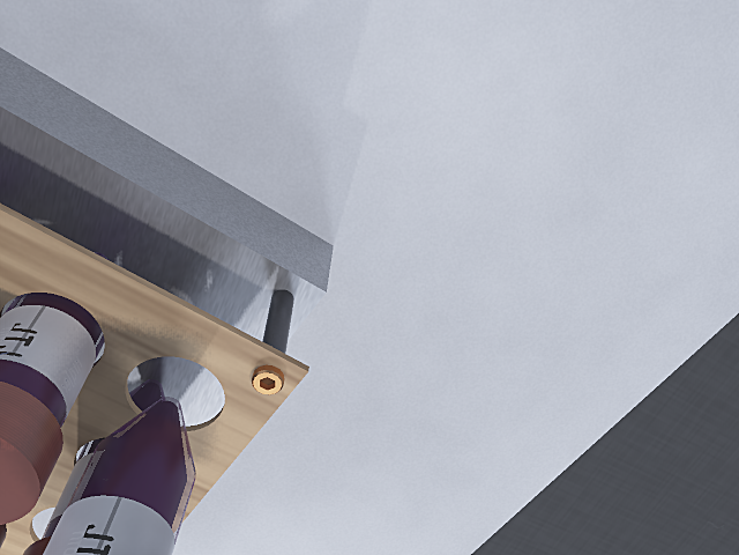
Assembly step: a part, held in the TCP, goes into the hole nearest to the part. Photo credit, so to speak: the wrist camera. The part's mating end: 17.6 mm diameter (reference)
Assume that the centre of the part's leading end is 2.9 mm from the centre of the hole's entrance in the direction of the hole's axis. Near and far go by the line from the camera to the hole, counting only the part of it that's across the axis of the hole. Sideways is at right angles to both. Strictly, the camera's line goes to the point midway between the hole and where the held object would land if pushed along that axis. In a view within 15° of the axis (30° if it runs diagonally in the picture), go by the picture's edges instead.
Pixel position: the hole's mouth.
(175, 395)

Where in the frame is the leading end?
(169, 405)

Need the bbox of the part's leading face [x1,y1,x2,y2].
[157, 396, 181, 414]

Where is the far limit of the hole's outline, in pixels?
(163, 429)

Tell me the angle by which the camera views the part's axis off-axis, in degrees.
45

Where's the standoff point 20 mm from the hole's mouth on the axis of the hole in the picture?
(148, 474)

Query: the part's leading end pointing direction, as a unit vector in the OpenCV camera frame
[0.04, -0.53, 0.85]

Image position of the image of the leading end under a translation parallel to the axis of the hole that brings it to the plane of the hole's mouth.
(173, 395)

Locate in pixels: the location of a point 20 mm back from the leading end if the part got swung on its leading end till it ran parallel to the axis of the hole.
(141, 488)
